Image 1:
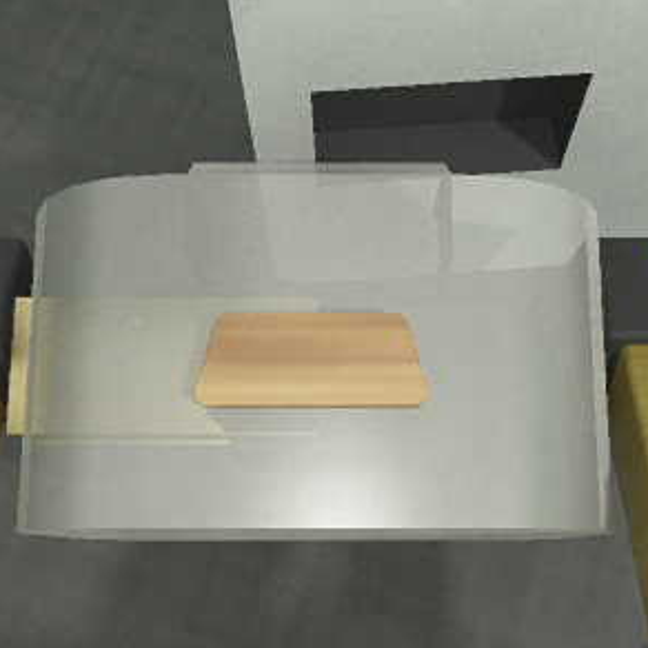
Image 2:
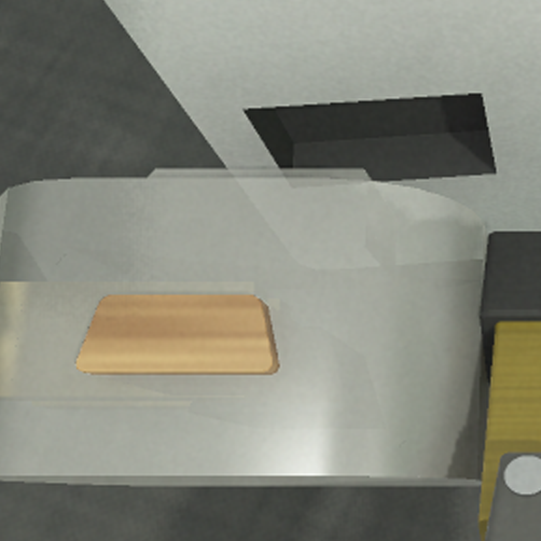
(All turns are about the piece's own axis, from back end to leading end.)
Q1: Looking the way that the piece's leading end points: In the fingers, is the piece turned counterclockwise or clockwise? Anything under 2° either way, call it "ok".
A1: ok
